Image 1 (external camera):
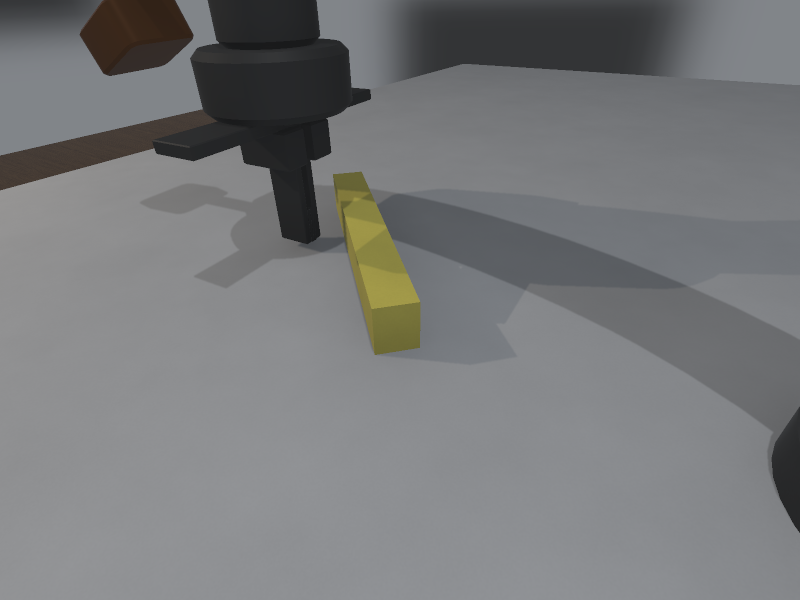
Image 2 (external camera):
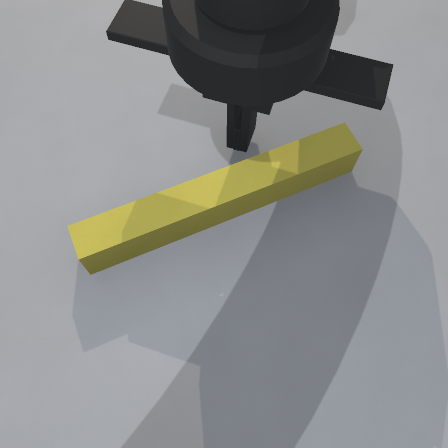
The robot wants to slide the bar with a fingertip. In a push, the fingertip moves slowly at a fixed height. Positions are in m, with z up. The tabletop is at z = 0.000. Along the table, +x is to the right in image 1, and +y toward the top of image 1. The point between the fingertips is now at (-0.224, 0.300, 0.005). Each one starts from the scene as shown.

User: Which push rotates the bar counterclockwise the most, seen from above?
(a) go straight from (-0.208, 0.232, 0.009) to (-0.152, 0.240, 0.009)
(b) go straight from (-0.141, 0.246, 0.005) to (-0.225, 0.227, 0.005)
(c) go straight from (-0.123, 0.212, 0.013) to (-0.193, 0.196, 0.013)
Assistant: (a)

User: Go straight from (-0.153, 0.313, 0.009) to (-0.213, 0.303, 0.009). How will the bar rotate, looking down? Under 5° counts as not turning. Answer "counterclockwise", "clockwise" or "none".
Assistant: counterclockwise

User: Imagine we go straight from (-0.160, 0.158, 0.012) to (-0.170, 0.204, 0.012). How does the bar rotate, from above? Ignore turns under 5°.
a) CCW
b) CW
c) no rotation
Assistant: c
